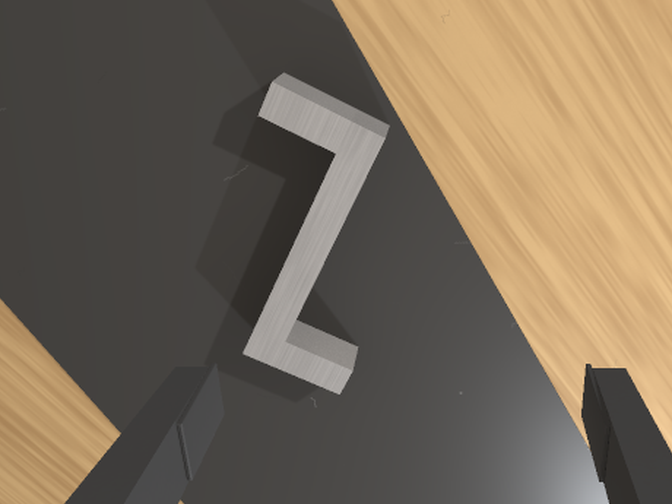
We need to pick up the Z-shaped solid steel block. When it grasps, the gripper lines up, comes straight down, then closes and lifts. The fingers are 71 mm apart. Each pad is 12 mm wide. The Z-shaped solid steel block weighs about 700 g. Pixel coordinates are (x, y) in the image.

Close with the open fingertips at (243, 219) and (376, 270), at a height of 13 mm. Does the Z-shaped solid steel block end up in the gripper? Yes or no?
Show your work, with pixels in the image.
Way in: clear.
The fingers overlap it by 11 mm from their tips.
Width at the pads: 17 mm
Once gripped, the pads press on it head-on.
Weight: about 700 g
Center of mass: (313, 243), 1 mm horizontally from the middle of where it's gripped
The pads can hold that.
Answer: Yes
